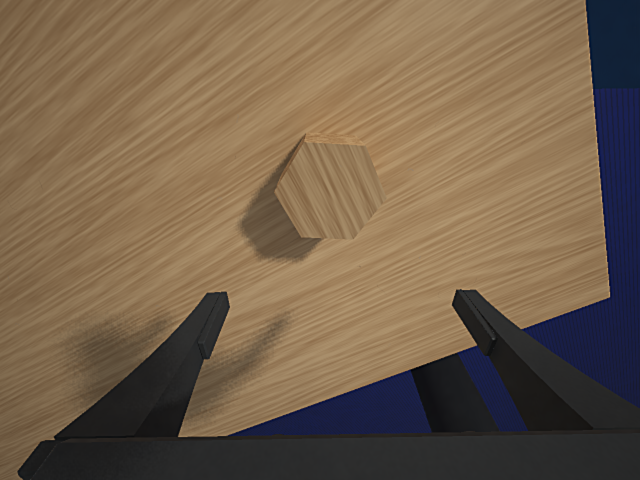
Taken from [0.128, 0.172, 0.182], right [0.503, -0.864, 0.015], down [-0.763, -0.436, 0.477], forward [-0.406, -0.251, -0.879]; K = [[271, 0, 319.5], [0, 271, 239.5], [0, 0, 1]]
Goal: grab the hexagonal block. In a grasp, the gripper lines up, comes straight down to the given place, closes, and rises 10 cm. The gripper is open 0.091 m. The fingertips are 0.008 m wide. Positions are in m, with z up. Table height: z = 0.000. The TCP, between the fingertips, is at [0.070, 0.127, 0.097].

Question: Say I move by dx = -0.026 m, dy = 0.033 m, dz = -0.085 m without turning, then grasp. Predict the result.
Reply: A finger hits the hexagonal block on the way in.

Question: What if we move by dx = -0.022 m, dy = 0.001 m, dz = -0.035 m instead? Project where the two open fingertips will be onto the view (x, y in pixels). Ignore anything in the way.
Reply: [231, 282] and [396, 280]

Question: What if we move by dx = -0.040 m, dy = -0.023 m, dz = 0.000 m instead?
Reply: [242, 373] and [429, 370]

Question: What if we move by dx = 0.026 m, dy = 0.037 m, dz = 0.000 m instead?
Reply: [151, 202] and [426, 200]

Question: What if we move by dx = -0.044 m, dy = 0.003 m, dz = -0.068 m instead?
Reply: [228, 274] and [361, 272]
